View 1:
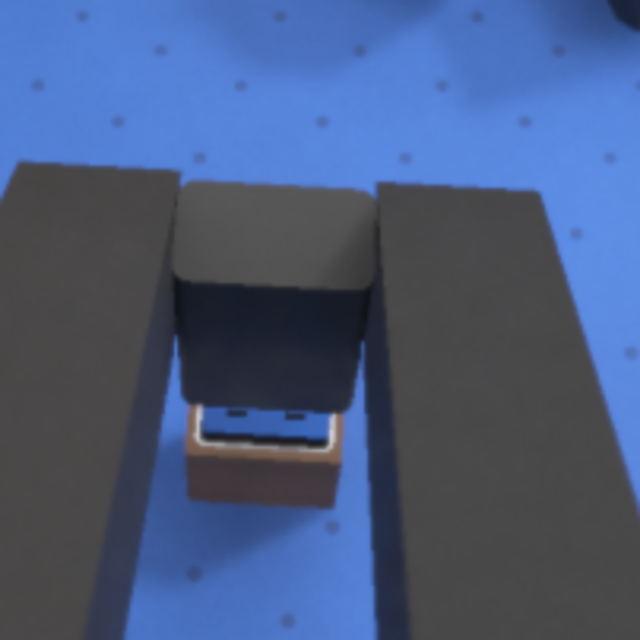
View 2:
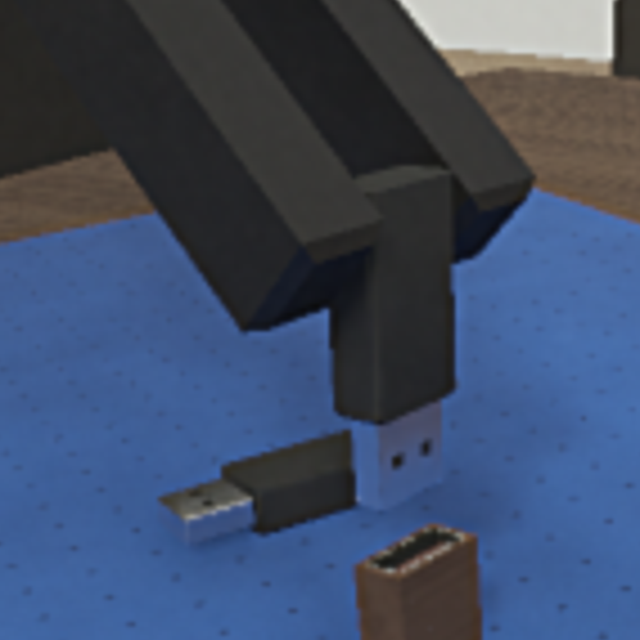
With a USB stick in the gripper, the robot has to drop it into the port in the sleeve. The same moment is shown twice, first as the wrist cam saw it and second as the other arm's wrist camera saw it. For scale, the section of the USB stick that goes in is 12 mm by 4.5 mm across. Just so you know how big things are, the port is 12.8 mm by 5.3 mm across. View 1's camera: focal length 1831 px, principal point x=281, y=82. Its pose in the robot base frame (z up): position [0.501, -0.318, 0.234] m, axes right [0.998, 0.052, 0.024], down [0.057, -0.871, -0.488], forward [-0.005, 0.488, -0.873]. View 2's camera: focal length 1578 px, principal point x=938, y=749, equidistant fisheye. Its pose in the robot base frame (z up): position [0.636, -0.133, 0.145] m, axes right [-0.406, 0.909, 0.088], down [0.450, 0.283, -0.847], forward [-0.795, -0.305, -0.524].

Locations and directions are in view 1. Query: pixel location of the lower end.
x=266, y=412
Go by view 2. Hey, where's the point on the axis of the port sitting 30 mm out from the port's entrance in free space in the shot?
x=404, y=323
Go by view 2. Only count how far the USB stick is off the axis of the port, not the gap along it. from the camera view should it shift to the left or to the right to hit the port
to the right
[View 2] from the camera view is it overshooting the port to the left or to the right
to the left
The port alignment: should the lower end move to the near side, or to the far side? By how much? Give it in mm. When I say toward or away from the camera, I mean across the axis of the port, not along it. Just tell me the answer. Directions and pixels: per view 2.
Near side, 1 mm
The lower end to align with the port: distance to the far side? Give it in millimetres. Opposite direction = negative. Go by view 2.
-1
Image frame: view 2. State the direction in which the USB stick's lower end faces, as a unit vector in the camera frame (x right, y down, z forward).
[-0.09, 0.85, 0.52]
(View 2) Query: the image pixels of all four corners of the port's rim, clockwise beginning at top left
x=367, y=563, x=432, y=528, x=463, y=536, x=398, y=573
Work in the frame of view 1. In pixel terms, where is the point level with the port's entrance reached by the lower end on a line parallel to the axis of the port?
x=265, y=437
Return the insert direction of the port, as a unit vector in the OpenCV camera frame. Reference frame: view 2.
[-0.09, 0.85, 0.52]
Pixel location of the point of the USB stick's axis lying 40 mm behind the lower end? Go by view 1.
x=275, y=235
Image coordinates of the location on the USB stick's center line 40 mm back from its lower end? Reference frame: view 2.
x=388, y=180
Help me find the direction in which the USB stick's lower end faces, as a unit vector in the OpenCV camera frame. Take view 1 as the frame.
[-0.02, 0.49, 0.87]
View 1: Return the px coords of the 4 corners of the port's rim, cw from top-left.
x=202, y=390, x=331, y=397, x=329, y=449, x=198, y=442
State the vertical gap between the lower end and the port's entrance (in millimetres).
7 mm
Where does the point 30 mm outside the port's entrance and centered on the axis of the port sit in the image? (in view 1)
x=271, y=302
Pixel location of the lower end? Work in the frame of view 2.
x=401, y=493
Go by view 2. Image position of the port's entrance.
x=416, y=550
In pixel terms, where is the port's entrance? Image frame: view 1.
x=265, y=419
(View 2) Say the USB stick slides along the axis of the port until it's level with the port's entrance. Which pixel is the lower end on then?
x=405, y=547
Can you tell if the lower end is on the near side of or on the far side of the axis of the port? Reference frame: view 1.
Near side
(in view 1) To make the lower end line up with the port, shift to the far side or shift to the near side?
Far side
